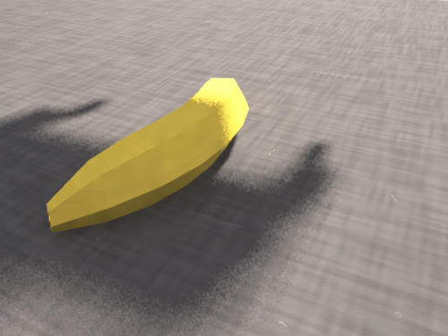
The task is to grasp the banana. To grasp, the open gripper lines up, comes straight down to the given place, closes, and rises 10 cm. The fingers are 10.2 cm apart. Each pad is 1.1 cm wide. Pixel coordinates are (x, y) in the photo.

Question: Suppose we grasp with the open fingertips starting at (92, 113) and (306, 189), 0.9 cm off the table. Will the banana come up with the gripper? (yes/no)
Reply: yes
